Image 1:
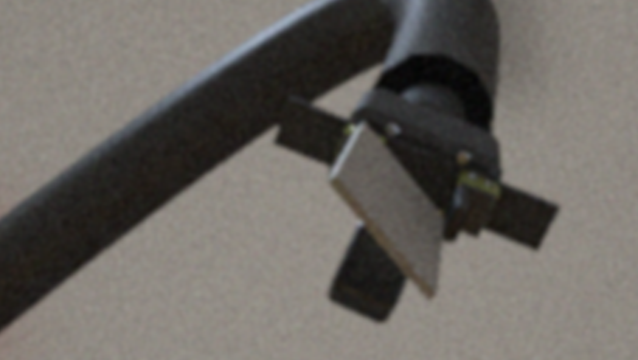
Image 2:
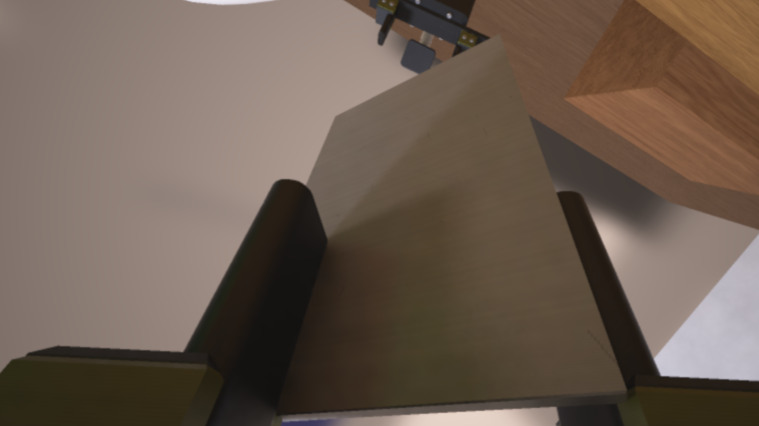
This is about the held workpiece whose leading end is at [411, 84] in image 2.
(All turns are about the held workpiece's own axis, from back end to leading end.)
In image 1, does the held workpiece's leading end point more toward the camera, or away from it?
toward

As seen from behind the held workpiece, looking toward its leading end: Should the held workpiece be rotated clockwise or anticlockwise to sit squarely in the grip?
clockwise
